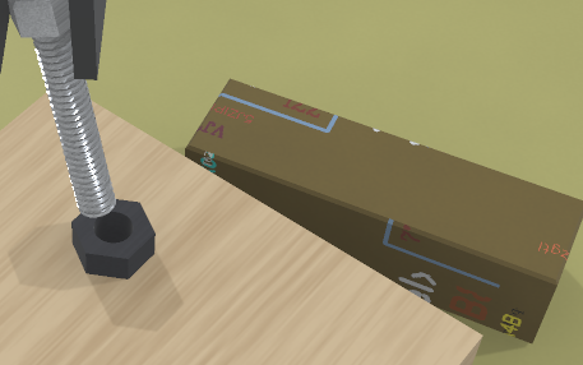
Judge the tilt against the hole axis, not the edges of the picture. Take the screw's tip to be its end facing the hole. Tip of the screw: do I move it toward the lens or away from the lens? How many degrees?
Away from the lens, 9°
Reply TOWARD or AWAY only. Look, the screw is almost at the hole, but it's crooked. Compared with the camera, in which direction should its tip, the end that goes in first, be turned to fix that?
AWAY
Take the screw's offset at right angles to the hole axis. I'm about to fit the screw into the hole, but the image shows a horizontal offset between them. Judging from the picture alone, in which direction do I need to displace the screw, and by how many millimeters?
Right, 2.5 mm.
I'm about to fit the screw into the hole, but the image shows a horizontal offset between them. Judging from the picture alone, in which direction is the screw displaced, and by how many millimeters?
Left, 2.5 mm.
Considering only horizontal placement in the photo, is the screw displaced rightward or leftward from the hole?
It's displaced leftward.
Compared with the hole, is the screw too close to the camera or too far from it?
Too close
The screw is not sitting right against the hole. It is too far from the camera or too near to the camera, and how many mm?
Too near to the camera, by 2.7 mm.
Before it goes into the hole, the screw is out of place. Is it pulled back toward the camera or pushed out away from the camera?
Pulled back
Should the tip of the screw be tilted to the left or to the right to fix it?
The tip should be tilted to the left.
